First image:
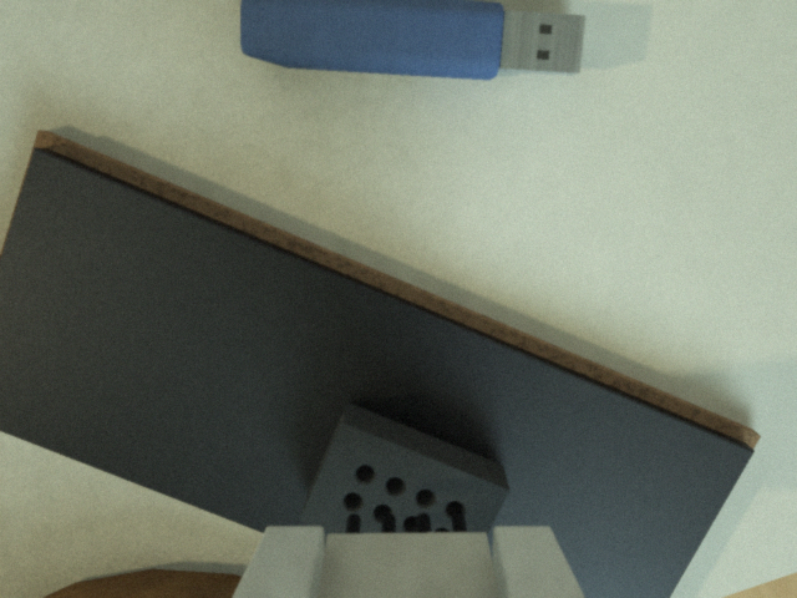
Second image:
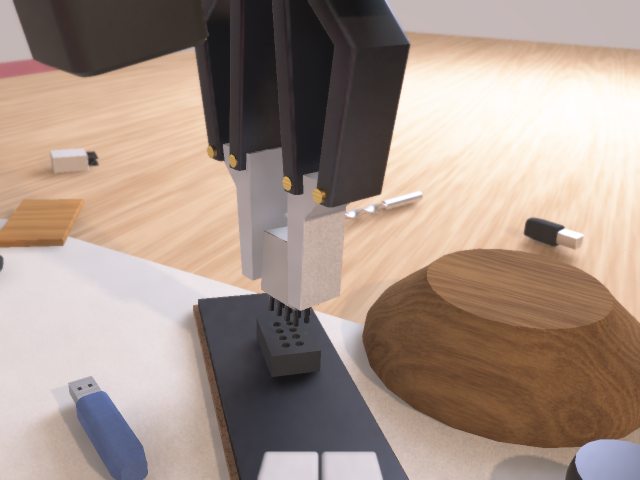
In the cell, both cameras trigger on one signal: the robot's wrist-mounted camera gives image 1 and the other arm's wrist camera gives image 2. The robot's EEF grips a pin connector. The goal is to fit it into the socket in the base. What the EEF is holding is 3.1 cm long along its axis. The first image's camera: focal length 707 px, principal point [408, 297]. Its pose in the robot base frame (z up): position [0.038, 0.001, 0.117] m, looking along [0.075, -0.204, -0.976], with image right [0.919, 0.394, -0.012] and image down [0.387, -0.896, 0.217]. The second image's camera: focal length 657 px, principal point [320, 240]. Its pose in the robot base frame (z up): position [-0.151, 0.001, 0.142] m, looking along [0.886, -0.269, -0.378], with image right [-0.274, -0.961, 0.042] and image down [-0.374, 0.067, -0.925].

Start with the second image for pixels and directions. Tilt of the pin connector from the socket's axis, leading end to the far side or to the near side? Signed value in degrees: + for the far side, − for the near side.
-3

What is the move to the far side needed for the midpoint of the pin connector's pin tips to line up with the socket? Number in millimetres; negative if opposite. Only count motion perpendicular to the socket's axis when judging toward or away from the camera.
-0.8

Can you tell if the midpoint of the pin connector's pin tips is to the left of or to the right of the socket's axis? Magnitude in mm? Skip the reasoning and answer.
0.2 mm right

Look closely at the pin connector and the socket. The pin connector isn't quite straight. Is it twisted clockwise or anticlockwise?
anticlockwise

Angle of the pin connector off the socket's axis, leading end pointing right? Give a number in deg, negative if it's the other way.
-2
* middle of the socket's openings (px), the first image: [403, 505]
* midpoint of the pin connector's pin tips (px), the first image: [406, 534]
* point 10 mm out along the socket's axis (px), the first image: [402, 541]
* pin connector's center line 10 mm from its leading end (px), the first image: [407, 578]
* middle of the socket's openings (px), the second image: [287, 333]
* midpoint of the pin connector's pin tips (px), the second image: [288, 316]
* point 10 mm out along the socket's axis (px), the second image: [288, 310]
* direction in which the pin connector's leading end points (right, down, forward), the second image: [-0.07, 0.94, 0.32]
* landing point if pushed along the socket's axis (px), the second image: [288, 332]
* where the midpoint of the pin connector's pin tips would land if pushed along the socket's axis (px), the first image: [406, 509]
